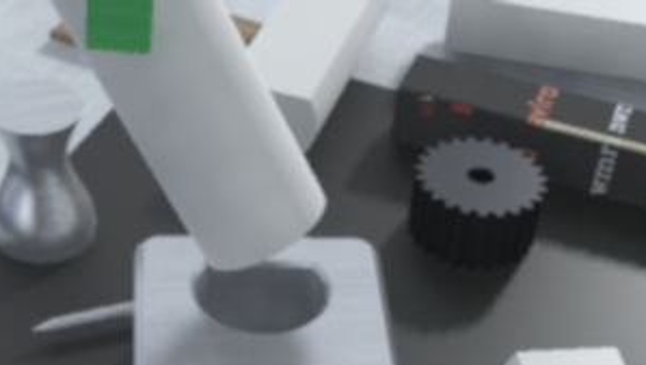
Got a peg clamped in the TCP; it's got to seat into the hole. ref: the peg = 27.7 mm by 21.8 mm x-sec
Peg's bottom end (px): (264, 228)
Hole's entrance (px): (261, 287)
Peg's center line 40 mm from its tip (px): (168, 57)
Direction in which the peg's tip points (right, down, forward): [0.43, 0.70, 0.57]
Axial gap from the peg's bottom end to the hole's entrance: 15.5 mm
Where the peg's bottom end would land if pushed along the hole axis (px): (261, 287)

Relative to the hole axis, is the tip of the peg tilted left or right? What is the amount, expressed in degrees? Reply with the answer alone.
Right, 30°

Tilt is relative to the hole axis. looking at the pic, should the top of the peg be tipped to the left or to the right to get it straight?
right

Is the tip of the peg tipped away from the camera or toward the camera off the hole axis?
Toward

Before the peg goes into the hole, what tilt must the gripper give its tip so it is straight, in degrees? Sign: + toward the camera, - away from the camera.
-9°

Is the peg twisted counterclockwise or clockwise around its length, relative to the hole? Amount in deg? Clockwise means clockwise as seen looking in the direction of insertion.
0°
